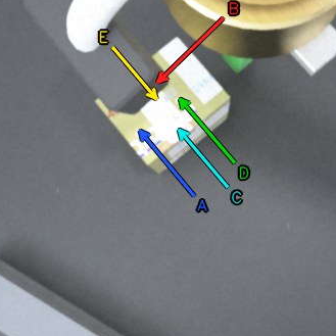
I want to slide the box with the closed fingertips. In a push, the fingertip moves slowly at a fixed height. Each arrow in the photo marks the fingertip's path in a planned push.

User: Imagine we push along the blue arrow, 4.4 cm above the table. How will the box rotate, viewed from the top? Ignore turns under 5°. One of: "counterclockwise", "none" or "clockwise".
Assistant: clockwise

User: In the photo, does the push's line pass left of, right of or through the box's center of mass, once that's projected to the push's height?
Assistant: Left of it

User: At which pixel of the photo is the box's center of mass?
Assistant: (167, 110)

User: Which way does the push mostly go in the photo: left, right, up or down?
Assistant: up

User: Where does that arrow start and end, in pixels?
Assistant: From (193, 195) to (140, 131)
